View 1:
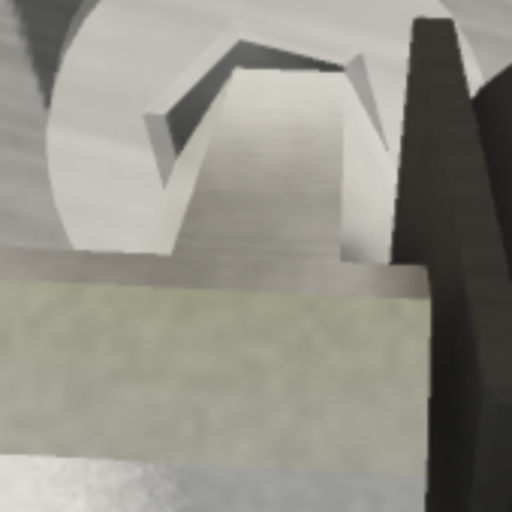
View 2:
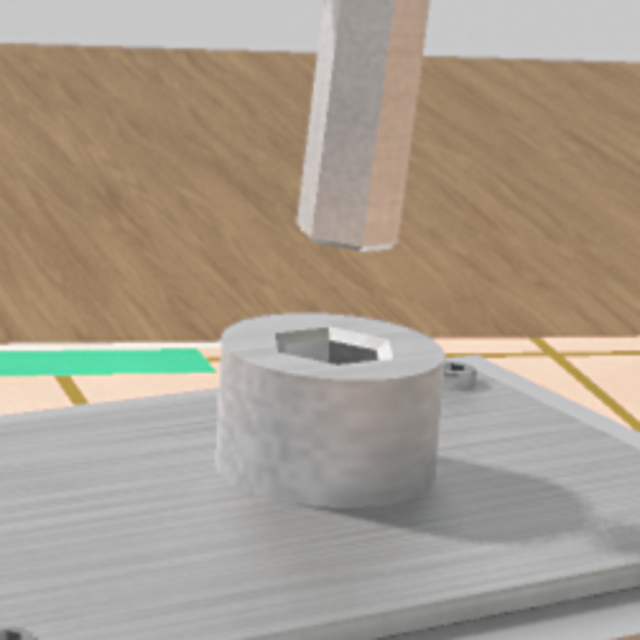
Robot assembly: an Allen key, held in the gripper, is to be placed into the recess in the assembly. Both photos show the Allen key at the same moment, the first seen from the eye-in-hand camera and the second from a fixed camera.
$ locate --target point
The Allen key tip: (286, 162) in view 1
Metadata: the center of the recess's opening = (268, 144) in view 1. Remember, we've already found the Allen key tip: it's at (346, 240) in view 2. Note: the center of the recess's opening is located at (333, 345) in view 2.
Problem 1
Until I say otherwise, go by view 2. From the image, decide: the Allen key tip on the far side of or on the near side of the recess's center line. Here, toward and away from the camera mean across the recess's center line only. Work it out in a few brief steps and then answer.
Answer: Tip at (346, 240), recess at (333, 345)
Gap along the axis ≈ 10.6 mm
Pushed straight in, it lands at (339, 348)
Its miss has a component of 2.6 px to the near side
Scale that way ≈ 3.02 px/mm
Offset = 2.6 / 3.02 = 0.9 mm
Answer: near side
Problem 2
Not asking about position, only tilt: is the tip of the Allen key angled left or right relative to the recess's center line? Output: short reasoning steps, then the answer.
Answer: Tip at (346, 240)
20 mm back along its center line: (373, 26)
If it were straight, that would be at (359, 25)
The difference has a component of 14.6 px right
At about 11.05 px/mm, that's 14.6 / 11.05 = 1.3 mm
Its rear end leans asin(1.3 / 20) = 4° that way, so its tip points left
Answer: left
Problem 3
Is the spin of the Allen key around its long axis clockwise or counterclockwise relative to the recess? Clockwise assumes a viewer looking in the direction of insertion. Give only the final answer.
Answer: counterclockwise
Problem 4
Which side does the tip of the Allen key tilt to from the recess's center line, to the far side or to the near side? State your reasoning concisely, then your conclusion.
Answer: If it were straight, the Allen key would be seen about 75° from end-on
It's seen about 78° from end-on
Its rear end leans 78 - 75 = 3° to the far side, so its tip points to the near side
Answer: near side
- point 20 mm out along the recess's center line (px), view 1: (291, 226)
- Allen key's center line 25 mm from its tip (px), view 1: (270, 268)
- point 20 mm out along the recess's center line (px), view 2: (346, 138)
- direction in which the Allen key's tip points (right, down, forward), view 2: [-0.17, 0.91, 0.37]
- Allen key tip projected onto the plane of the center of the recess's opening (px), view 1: (275, 124)
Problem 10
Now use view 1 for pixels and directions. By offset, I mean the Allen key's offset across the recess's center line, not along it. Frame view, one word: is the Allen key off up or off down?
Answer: up
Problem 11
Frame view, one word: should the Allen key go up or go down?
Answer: down
